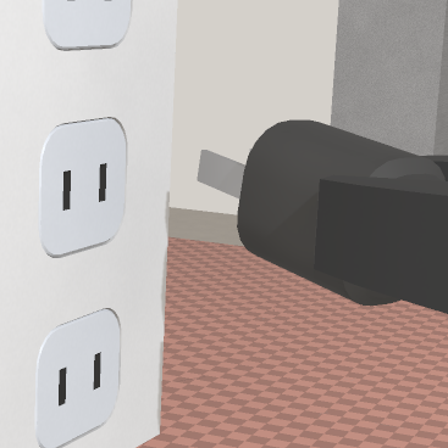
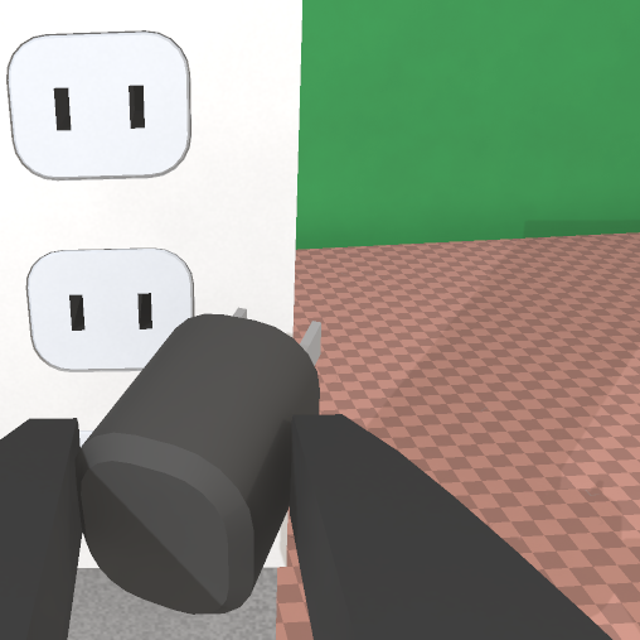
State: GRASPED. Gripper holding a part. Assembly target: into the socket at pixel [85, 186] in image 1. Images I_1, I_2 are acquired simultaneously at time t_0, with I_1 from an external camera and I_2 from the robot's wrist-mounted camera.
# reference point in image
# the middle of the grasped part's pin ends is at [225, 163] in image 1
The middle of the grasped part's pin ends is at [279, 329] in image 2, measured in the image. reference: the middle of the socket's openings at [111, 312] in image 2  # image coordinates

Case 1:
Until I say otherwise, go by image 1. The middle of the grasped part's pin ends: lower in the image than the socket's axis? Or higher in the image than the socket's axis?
higher
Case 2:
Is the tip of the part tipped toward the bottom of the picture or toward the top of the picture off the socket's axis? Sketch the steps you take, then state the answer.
Tip at [225, 163]
20 mm back along its center line: [291, 190]
If it were straight, that would be at [317, 174]
The difference has a component of 19.4 px toward the bottom of the picture
At about 5.2 px/mm, that's 19.4 / 5.2 = 3.7 mm
Its back end leans asin(3.7 / 20) = 11° that way, so its tip points toward the top of the picture
Answer: up
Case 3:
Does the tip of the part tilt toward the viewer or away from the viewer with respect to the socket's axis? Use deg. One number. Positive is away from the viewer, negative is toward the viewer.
23
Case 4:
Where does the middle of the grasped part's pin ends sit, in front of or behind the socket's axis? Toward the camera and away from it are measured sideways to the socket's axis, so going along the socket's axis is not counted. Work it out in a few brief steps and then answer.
Image 1: tip at [225, 163], socket at [85, 186]
Image 2: tip at [279, 329], socket at [111, 312]
Let g be the gap along the axis, d the offset away from image 1's camera, and s the offset downward in image 1
s ≈ -7.6 mm
In image 1 it looks 27.4 mm out along the axis: 0.85 g + 0.52 d + 0.01 s = 27.4
In image 2 it looks 28.3 mm across the axis (right is positive): 1.0 d + 0.04 s = 28.3
Solving: g = 14.8 mm, d = 28.6 mm
Answer: behind
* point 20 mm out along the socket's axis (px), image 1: [178, 198]
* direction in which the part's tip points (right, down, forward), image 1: [-0.59, -0.32, 0.74]
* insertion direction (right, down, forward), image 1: [-0.88, -0.15, 0.46]
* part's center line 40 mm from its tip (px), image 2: [185, 486]
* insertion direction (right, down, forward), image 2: [0.04, -0.36, 0.93]
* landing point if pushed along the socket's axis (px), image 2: [270, 295]
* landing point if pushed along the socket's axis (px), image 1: [161, 156]
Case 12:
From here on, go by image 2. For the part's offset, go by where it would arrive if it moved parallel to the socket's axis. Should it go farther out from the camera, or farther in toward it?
Farther out from the camera, 2.0 mm.
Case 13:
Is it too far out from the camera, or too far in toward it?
Too far in toward the camera, 2.0 mm.
